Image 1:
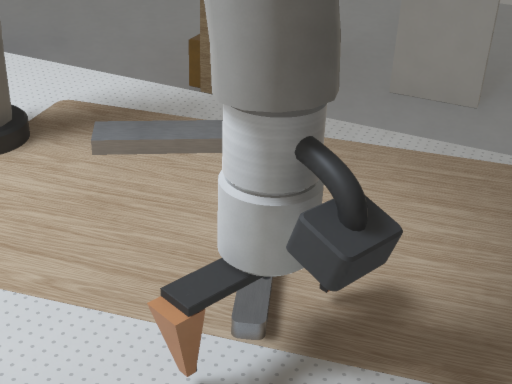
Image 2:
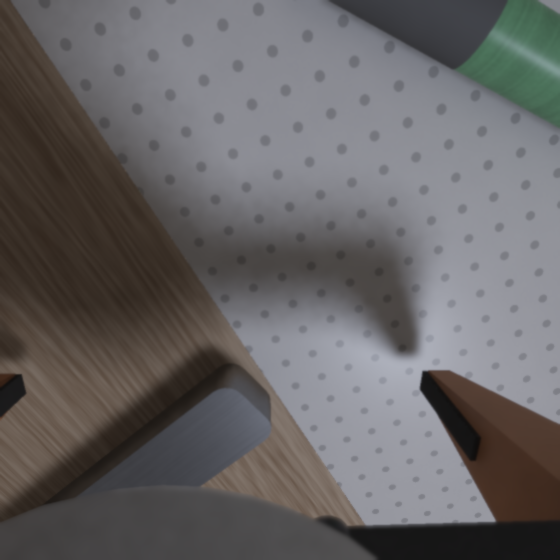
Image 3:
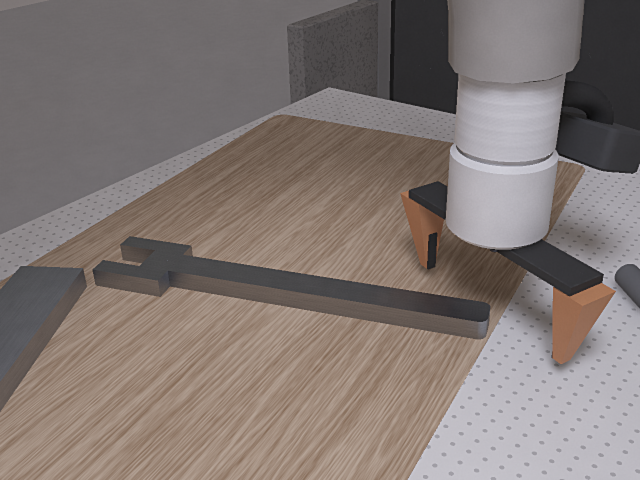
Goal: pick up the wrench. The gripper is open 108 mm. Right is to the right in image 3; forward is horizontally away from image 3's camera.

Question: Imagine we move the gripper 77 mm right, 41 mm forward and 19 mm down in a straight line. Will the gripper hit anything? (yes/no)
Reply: yes
